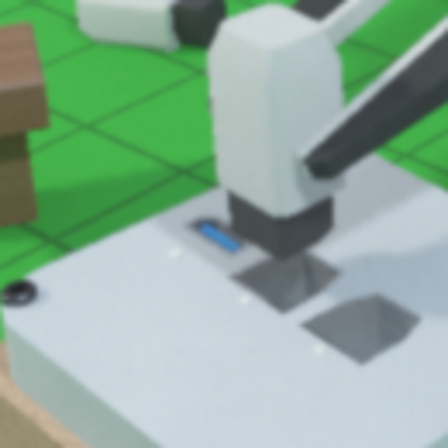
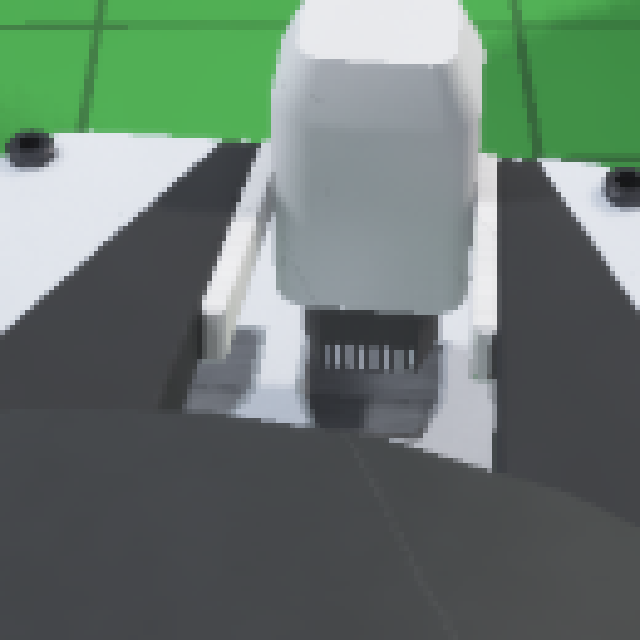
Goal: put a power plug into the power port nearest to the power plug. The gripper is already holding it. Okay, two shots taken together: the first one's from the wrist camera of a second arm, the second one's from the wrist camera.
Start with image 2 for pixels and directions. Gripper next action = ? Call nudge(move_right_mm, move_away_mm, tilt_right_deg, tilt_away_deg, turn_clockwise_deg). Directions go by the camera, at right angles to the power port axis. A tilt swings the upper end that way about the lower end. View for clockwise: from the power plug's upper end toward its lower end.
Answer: nudge(0.0, 0.0, 0, 0, 0)
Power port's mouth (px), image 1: (289, 277)
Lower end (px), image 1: (286, 232)
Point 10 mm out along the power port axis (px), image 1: (286, 230)
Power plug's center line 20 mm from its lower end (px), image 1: (279, 134)
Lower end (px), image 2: (372, 326)
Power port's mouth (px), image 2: (371, 384)
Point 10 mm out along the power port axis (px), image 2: (373, 323)
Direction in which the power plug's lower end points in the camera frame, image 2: [-0.01, 0.77, 0.64]
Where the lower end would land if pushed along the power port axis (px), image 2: (371, 384)
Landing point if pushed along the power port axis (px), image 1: (290, 277)
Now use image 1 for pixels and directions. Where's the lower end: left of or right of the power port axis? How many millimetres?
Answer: 0 mm
